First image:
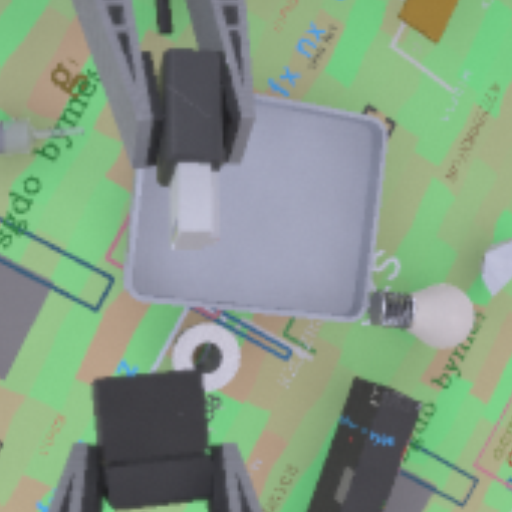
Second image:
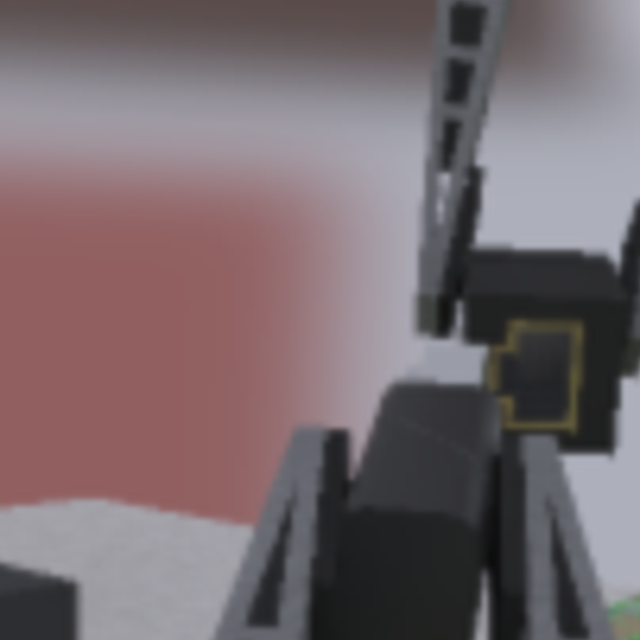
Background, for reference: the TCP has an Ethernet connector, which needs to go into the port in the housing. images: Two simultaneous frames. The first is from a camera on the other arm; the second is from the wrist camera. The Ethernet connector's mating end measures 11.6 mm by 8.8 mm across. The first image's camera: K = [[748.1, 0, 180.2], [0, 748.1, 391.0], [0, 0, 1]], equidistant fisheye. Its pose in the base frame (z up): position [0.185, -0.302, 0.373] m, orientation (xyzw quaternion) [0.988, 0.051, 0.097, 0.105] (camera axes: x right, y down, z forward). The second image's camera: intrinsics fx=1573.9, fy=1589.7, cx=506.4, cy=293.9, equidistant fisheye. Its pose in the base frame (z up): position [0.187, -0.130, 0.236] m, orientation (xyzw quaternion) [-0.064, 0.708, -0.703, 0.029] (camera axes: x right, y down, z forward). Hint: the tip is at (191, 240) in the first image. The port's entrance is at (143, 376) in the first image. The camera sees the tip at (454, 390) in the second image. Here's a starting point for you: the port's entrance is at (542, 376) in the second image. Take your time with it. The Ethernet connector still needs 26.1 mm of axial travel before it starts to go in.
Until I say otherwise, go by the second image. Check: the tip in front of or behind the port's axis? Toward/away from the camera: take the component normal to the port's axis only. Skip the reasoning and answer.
in front

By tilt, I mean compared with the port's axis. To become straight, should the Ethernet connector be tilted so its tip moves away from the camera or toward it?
It should be tilted so its tip moves away from the camera.

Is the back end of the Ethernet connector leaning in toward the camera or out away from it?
away

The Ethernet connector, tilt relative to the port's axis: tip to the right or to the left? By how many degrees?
right, 7 degrees

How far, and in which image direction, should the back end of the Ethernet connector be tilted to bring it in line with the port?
7° to the right
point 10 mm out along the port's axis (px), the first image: (138, 327)
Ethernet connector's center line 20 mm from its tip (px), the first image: (189, 152)
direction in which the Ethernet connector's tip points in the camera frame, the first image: [0.02, 0.99, -0.14]
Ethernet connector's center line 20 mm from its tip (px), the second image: (434, 475)
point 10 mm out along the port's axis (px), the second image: (547, 402)
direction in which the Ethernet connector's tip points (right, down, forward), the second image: [0.07, -0.36, 0.93]
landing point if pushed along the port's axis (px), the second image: (454, 322)
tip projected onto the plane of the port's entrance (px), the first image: (204, 368)
